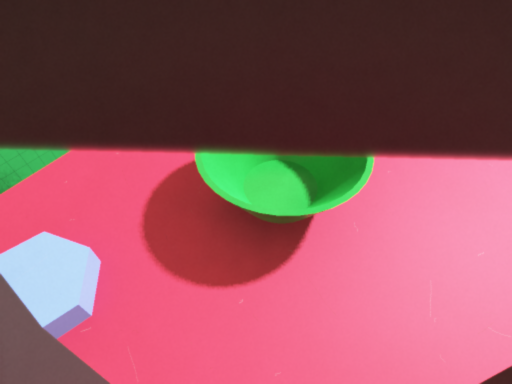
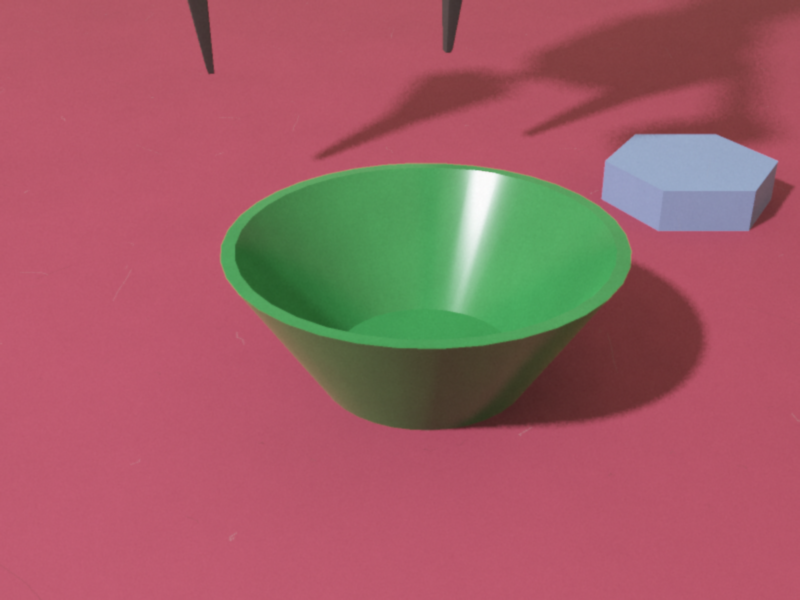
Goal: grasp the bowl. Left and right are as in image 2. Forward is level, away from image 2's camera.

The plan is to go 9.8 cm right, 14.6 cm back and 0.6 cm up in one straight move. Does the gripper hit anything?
No
